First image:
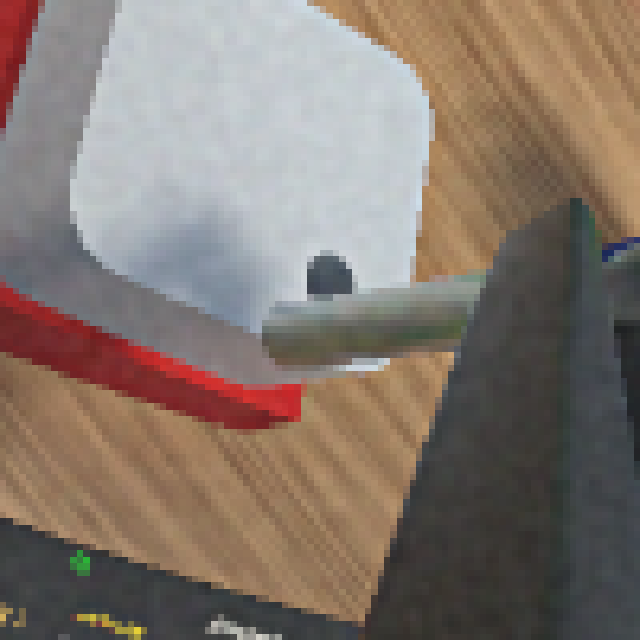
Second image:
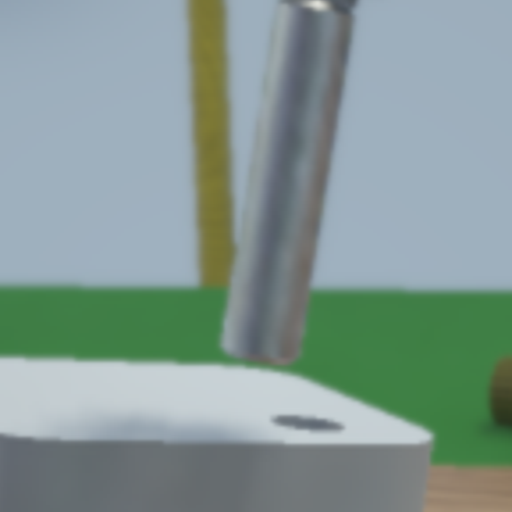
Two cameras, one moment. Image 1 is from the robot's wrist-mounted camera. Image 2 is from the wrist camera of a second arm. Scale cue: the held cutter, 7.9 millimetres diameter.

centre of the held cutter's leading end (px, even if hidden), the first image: (282, 337)
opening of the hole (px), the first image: (330, 284)
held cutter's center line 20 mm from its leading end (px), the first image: (407, 320)
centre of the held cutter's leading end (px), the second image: (258, 358)
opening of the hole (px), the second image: (307, 423)
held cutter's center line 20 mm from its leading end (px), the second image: (291, 155)
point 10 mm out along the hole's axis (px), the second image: (317, 332)
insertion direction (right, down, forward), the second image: [-0.10, 0.98, 0.18]
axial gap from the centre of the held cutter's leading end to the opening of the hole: 9 mm
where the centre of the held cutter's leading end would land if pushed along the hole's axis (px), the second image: (249, 447)
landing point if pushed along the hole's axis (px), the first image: (236, 345)

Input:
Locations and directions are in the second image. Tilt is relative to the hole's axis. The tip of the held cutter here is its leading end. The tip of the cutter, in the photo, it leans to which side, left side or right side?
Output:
left

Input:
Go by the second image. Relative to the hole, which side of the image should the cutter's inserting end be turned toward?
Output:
Right

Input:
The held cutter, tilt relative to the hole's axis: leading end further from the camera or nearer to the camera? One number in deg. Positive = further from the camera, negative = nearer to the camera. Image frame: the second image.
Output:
-1.0

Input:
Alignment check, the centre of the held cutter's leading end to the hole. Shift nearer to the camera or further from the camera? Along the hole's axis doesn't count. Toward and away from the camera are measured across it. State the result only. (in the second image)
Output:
further

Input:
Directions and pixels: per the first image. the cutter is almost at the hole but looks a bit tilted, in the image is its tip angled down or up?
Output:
its tip is angled up.
